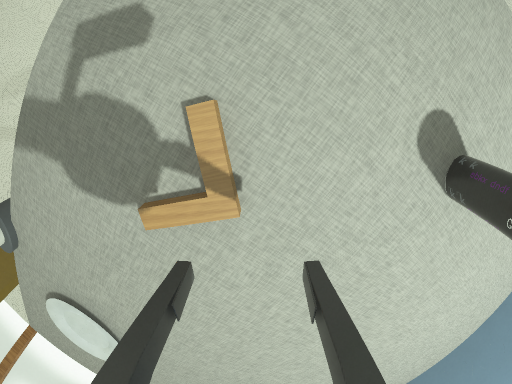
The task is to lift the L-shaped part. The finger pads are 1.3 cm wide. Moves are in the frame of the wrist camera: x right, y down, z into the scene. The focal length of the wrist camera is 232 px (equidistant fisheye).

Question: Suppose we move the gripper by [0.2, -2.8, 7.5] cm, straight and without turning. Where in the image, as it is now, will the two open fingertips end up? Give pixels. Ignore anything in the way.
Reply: [216, 212] and [288, 211]

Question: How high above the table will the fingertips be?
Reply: 1.0 cm

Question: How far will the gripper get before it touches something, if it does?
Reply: About 7.4 cm

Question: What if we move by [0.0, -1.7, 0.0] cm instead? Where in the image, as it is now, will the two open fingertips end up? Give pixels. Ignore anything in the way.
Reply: [191, 242] and [304, 241]

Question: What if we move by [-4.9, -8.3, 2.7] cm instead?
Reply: [140, 141] and [223, 134]

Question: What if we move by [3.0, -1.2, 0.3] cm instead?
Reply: [243, 250] and [350, 245]

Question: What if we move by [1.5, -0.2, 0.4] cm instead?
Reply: [218, 266] and [326, 263]

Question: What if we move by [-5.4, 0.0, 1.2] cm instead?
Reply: [125, 257] and [212, 263]

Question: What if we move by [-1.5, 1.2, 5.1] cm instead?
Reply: [192, 263] and [271, 264]

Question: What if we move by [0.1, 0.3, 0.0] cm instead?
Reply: [194, 274] and [304, 274]
